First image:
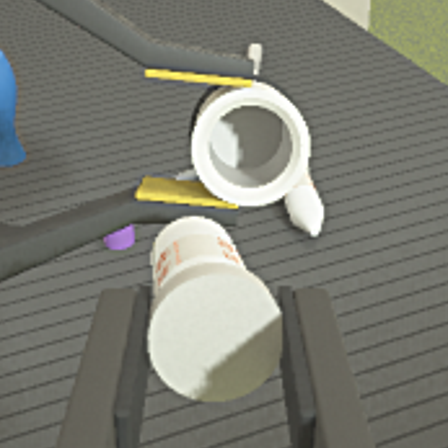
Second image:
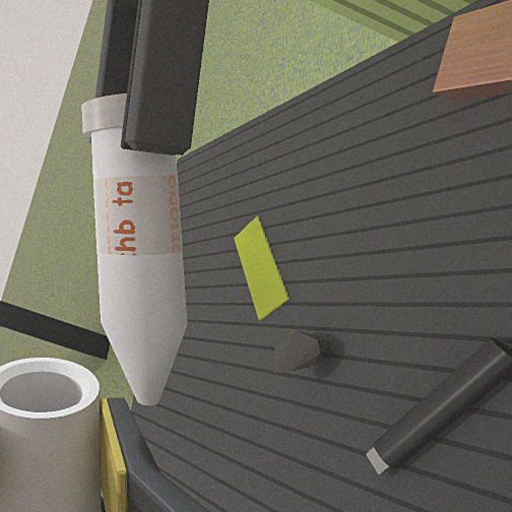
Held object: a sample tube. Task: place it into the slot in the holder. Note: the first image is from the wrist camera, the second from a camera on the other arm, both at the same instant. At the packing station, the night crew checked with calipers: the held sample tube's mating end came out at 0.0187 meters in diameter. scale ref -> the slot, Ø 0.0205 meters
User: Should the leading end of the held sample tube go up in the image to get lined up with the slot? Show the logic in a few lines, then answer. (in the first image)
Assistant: Tip at (187, 238), slot at (250, 148)
Gap along the axis ≈ 2.8 mm
Pushed straight in, it lands at (188, 235)
Its miss has a component of 87.1 px down in the image
Scale that way ≈ 3.98 px/mm
Offset = 87.1 / 3.98 = 21.9 mm
Answer: Yes
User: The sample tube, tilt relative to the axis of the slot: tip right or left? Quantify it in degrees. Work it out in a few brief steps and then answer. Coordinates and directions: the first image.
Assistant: Tip at (187, 238)
50 mm back along its center line: (207, 306)
If it were straight, that would be at (178, 309)
The difference has a component of 28.9 px right
At about 5.47 px/mm, that's 28.9 / 5.47 = 5.3 mm
Its back end leans asin(5.3 / 50) = 6° that way, so its tip points left
Answer: Left, 6°
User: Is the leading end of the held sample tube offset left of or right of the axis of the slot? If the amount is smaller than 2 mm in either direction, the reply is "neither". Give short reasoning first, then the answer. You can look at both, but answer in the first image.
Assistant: Tip at (187, 238), slot at (250, 148)
Gap along the axis ≈ 2.8 mm
Pushed straight in, it lands at (188, 235)
Its miss has a component of 62.3 px left
Scale that way ≈ 4.08 px/mm
Offset = 62.3 / 4.08 = 15.3 mm
Answer: Left
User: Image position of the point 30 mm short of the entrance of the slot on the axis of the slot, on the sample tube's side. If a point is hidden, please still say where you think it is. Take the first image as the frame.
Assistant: (257, 170)
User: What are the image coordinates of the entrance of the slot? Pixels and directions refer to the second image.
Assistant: (41, 384)
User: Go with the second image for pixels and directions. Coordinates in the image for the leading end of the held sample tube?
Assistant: (147, 400)
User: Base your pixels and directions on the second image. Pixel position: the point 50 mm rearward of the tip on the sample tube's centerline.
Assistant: (134, 172)
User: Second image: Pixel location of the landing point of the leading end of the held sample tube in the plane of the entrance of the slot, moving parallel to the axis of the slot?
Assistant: (148, 413)
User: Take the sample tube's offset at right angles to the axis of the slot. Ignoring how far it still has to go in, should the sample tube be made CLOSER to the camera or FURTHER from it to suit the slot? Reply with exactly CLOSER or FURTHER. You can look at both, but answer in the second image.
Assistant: FURTHER
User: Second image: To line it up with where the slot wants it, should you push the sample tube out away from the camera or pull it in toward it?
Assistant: Push out
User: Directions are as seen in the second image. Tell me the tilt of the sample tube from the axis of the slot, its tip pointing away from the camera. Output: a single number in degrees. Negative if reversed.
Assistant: -6
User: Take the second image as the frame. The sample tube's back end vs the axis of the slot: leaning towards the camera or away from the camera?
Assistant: Away
